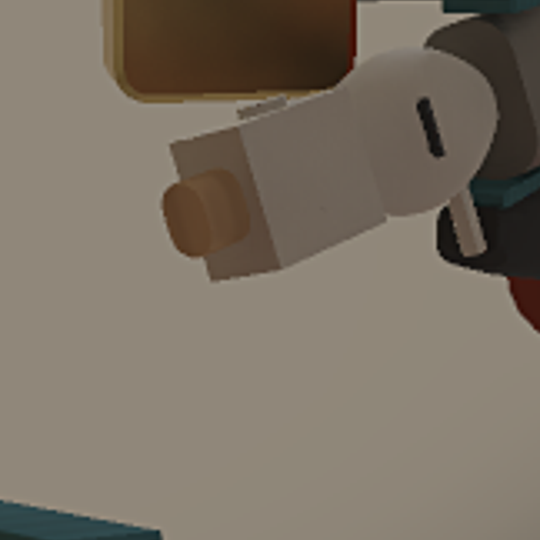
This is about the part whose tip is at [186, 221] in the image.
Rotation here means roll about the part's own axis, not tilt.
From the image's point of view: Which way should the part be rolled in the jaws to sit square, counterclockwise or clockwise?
Clockwise
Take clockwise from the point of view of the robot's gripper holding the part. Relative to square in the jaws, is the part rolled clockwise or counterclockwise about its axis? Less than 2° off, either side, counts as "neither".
Clockwise
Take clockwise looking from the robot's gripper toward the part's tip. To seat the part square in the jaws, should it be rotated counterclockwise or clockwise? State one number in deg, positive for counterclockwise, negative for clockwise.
17
